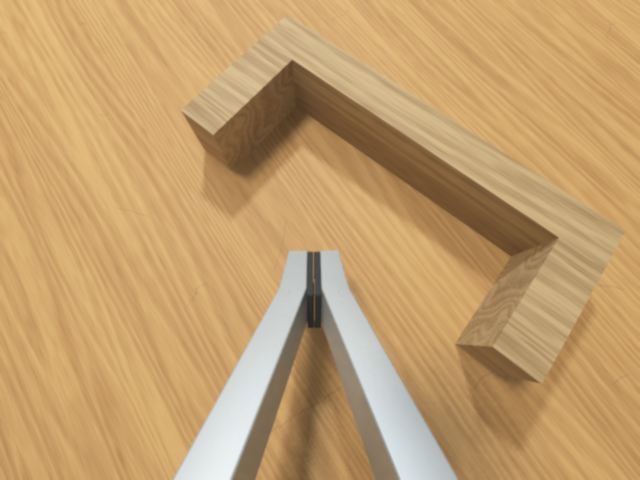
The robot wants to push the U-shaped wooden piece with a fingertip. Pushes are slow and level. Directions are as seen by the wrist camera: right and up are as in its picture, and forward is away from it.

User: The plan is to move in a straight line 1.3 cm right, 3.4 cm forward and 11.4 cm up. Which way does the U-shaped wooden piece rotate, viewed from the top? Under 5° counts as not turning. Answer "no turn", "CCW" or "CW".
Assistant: CW

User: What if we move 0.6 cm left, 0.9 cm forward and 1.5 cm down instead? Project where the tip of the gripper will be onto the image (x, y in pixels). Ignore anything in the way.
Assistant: (300, 304)
